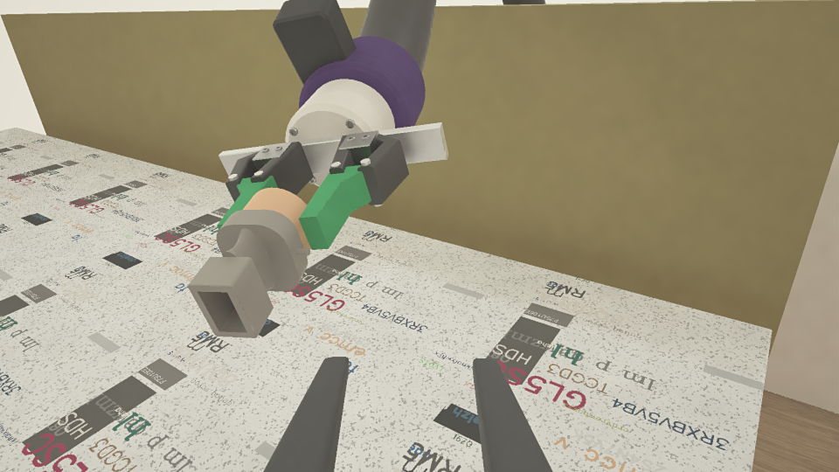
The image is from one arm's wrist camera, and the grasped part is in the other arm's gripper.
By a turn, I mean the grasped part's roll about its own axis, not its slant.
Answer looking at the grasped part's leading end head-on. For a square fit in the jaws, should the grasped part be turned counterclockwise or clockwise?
Counterclockwise
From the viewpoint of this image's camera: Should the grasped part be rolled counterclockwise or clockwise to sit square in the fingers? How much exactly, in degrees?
4° counterclockwise
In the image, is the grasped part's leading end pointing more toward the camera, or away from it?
Toward
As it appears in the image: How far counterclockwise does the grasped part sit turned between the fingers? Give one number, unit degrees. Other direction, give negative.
-4
